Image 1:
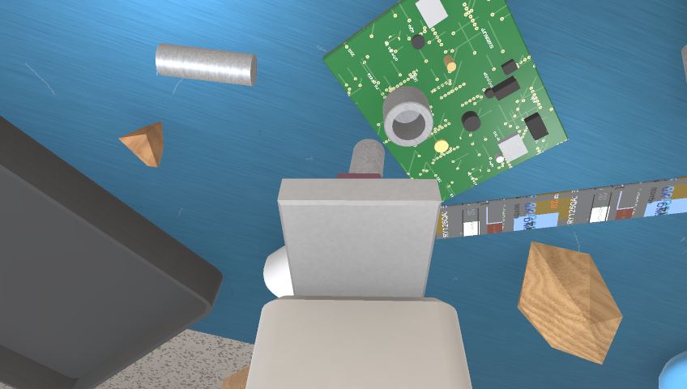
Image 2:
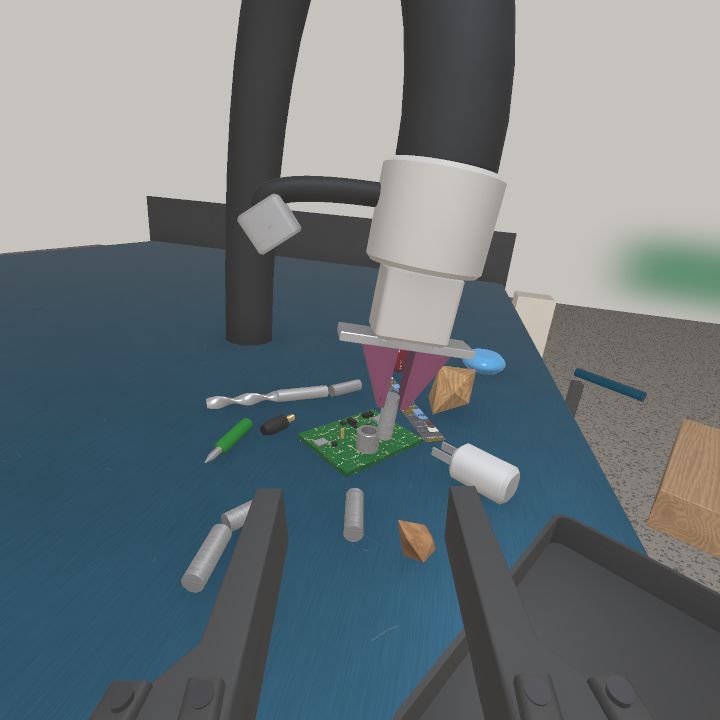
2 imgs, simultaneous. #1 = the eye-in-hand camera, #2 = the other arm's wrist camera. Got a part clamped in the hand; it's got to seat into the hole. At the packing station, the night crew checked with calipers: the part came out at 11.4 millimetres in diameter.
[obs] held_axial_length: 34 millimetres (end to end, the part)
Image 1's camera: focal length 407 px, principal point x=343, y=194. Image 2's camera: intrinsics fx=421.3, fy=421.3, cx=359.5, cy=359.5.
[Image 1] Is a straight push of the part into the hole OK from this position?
Not yet. Tilt the part's back end 5 degrees right and 2 degrees to the near side, pivoting on its tip. Shift the part 15.0 mm right and 6.9 mm to the near side. Then guide it straight in.
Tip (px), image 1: x=369, y=152
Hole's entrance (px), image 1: x=408, y=125
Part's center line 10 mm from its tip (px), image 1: x=366, y=168
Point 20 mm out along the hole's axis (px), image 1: x=414, y=153
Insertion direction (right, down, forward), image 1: [0.05, -0.58, 0.81]
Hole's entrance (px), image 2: x=368, y=430
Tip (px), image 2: x=383, y=435
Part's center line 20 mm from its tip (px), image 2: x=388, y=412
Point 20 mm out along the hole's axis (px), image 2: x=371, y=407
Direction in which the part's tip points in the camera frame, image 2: [-0.14, 0.90, 0.42]
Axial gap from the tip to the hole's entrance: 4.1 mm
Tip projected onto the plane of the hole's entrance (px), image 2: x=383, y=440
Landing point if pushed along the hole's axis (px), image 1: x=368, y=146
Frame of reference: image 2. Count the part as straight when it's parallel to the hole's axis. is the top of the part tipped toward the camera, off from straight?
yes
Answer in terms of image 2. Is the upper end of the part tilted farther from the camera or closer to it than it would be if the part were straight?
closer
